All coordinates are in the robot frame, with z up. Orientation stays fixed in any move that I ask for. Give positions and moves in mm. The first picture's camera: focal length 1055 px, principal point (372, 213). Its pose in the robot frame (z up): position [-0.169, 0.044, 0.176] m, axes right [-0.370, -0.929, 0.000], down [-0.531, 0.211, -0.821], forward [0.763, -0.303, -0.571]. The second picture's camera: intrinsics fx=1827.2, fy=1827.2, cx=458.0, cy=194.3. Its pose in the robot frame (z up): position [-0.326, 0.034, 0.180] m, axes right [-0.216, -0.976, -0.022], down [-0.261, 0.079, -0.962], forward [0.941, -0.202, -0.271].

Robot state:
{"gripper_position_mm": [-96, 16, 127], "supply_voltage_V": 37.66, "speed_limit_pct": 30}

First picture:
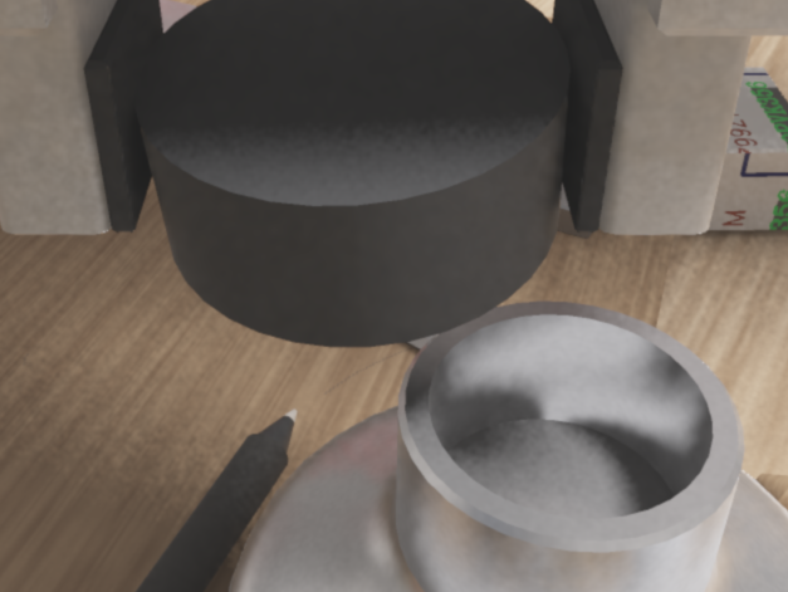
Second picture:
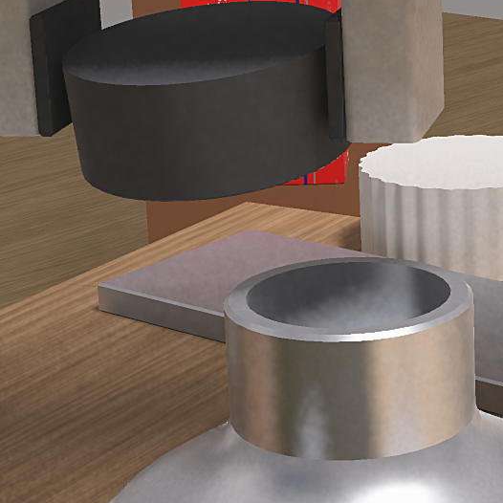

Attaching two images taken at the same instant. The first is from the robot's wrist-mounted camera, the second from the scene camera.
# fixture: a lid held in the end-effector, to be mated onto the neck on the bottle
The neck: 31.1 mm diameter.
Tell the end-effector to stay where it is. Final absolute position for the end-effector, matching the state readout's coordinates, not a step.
[-96, 16, 127]
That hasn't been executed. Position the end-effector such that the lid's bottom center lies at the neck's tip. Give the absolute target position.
[-112, 2, 112]
